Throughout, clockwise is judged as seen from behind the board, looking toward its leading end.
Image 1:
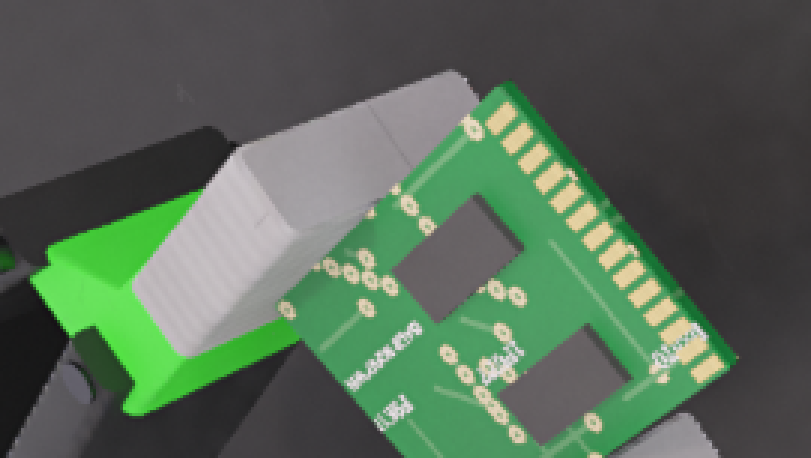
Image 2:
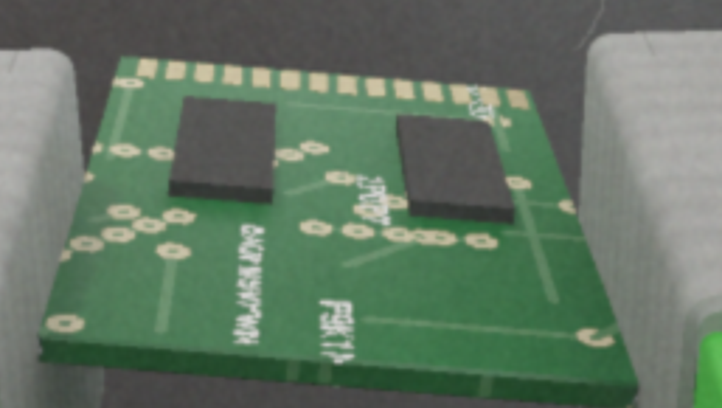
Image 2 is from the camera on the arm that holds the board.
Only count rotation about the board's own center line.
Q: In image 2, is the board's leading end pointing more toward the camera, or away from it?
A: away

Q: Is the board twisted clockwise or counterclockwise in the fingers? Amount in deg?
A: clockwise, 7 deg
